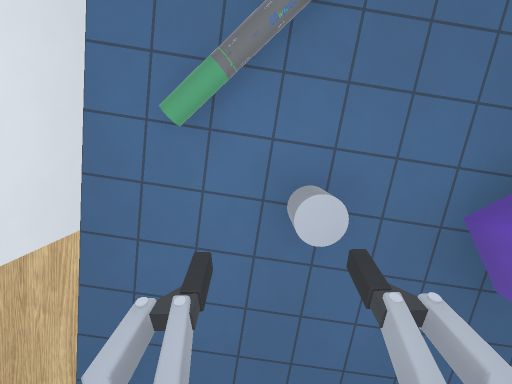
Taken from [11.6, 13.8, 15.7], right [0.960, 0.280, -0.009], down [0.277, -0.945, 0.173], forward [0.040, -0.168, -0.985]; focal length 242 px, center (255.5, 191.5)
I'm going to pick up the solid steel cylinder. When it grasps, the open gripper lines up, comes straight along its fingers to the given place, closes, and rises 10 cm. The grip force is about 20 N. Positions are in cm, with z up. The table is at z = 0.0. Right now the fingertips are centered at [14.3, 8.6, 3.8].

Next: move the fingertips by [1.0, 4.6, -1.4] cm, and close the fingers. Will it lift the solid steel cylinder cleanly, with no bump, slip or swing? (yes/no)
no
